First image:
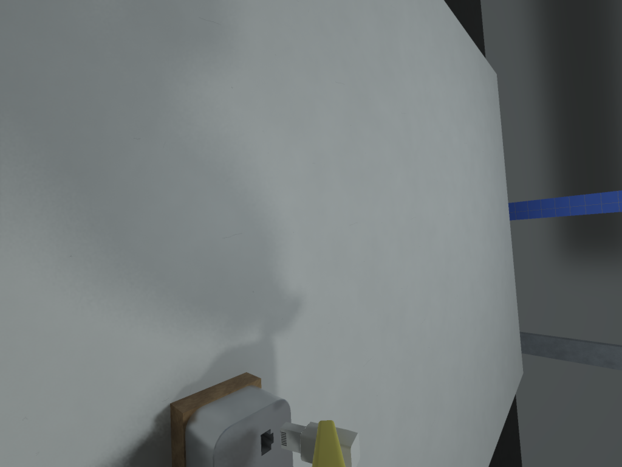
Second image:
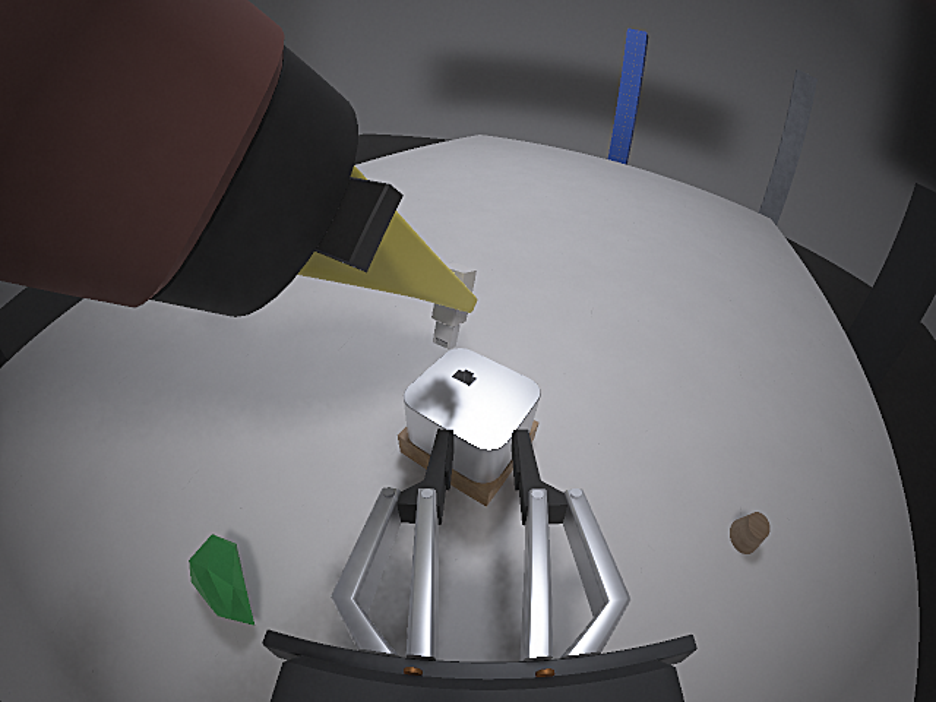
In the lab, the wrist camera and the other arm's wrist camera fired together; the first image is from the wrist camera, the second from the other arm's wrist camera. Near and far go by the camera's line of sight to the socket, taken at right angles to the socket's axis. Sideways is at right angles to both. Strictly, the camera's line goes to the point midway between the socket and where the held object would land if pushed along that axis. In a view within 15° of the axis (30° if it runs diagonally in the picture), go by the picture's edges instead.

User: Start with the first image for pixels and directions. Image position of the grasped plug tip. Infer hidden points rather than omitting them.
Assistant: (283, 434)

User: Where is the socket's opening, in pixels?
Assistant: (266, 442)

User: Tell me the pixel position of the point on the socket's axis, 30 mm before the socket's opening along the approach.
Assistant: (298, 463)

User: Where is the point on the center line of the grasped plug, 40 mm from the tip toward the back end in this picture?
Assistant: (346, 450)

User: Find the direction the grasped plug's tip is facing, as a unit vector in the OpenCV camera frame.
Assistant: [-0.90, 0.07, 0.43]

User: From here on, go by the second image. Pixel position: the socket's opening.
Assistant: (464, 377)

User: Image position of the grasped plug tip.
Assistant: (444, 344)

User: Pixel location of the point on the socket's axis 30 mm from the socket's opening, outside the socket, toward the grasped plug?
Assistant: (466, 338)

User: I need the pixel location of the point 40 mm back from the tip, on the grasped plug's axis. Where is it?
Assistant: (457, 276)

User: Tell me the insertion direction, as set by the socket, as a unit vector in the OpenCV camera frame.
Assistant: [-0.05, 0.75, 0.66]

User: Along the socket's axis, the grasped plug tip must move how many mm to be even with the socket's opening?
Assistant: 20 mm

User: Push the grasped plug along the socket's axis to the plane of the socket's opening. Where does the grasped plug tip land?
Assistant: (443, 369)

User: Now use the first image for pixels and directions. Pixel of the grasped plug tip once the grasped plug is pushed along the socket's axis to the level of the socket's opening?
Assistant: (262, 422)

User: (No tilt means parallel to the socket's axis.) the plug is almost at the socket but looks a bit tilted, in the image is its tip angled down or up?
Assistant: its tip is angled down.

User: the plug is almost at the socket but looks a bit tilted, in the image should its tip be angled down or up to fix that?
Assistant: its tip should be angled up.

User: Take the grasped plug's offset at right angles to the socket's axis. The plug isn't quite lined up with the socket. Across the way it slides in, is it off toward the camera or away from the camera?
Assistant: toward

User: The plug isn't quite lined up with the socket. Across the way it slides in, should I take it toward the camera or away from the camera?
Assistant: away

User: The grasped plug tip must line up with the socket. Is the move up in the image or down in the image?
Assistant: Down

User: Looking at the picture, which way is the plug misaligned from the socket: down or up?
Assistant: Up

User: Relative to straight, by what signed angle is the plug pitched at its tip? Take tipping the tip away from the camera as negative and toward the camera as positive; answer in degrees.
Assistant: +12°

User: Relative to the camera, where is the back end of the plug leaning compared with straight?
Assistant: Away from the camera
